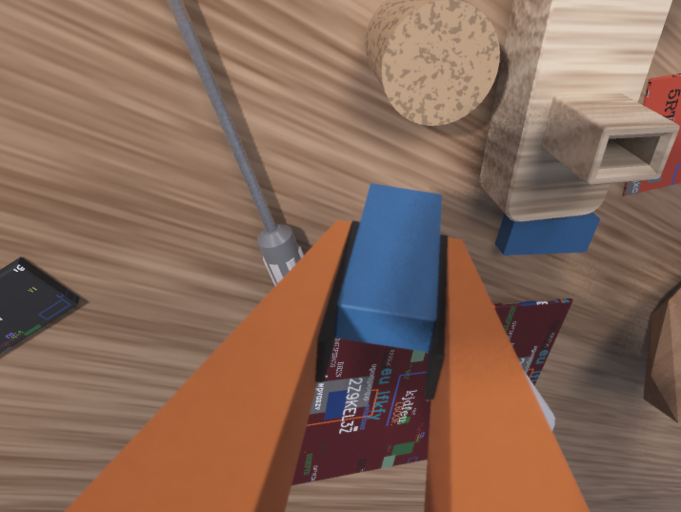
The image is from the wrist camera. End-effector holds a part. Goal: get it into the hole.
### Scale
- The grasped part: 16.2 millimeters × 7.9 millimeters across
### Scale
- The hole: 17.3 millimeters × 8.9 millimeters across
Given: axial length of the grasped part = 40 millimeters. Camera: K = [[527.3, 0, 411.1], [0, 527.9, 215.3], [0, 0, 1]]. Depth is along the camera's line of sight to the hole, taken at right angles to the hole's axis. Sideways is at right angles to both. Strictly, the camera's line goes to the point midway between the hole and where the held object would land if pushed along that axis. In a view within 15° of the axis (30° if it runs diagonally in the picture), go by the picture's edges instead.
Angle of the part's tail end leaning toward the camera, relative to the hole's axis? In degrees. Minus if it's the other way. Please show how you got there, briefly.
Tip at [404, 202]
30 mm back along its center line: [390, 289]
If it were straight, that would be at [454, 285]
The difference has a component of 34.7 px toward the camera
At about 4.15 px/mm, that's 34.7 / 4.15 = 8.4 mm
Its tail end leans asin(8.4 / 30) = 16° that way, so its tip points away from the camera
Answer: 16

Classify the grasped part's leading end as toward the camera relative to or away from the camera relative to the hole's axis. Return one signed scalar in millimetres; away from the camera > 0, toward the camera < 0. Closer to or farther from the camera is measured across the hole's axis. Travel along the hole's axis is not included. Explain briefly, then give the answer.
Tip at [404, 202], hole at [634, 155]
Gap along the axis ≈ 4.6 mm
Pushed straight in, it lands at [398, 192]
Its miss has a component of 140.7 px toward the camera
Scale that way ≈ 2.95 px/mm
Offset = 140.7 / 2.95 = 47.7 mm
Answer: -47.7

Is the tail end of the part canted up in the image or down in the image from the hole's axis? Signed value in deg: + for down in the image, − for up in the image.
15
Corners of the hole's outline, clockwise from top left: [613, 141], [665, 139], [654, 168], [603, 172]
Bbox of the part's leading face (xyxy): [367, 182, 442, 222]
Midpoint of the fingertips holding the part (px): [397, 247]
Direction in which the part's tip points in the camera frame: [0.07, -0.55, 0.83]
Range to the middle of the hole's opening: 15.6 cm
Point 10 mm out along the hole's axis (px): [659, 172]
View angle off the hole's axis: 49°
